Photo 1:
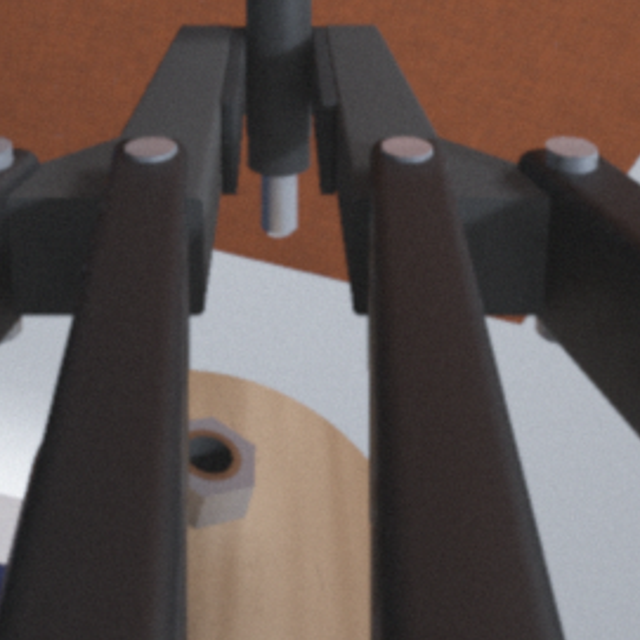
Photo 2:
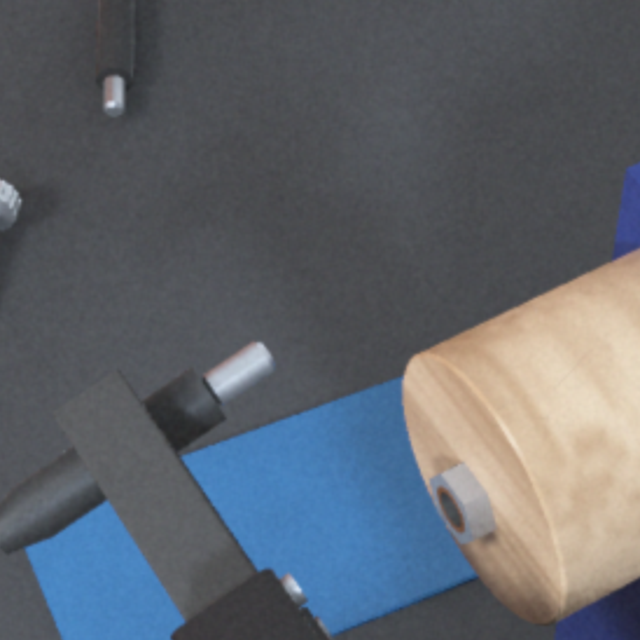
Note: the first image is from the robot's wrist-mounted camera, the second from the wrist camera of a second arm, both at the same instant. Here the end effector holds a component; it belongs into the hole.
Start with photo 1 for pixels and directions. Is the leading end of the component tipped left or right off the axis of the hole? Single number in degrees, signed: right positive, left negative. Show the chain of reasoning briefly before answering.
Leading end at [278, 230]
30 mm back along its center line: [278, 42]
If it were straight, that would be at [331, 48]
The difference has a component of 51.8 px left
At about 6.81 px/mm, that's 51.8 / 6.81 = 7.6 mm
Its tail end leans asin(7.6 / 30) = 15° that way, so its leading end points right
So: 15
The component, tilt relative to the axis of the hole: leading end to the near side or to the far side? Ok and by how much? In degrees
3 degrees to the far side
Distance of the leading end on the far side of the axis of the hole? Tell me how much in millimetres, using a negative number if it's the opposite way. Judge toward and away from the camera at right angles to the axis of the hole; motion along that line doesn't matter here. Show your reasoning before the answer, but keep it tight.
Photo 1: leading end at [278, 230], hole at [208, 454]
Photo 2: leading end at [268, 353], hole at [451, 509]
Let g be the gap along the axis, d the offset away from photo 1's camera, and s the offset to the right in photo 1
s ≈ 0.7 mm
In photo 1 it looks 31.5 mm out along the axis: 0.78 g + 0.63 d = 31.5
In photo 2 it looks -34.2 mm across the axis (down is positive): -0.94 d - 0.35 s = -34.2
Solving: g = 11.2 mm, d = 36.1 mm
So: 36.1
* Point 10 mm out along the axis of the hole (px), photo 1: [230, 379]
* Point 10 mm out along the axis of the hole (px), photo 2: [393, 538]
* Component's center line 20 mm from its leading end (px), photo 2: [160, 426]
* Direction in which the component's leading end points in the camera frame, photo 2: [0.82, -0.56, 0.11]
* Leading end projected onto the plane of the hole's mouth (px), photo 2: [330, 324]
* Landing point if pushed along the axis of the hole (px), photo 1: [260, 293]
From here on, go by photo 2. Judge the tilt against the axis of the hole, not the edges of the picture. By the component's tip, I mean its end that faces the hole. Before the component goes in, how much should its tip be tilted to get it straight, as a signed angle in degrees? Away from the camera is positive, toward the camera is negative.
+12°
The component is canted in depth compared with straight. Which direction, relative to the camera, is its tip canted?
Toward the camera
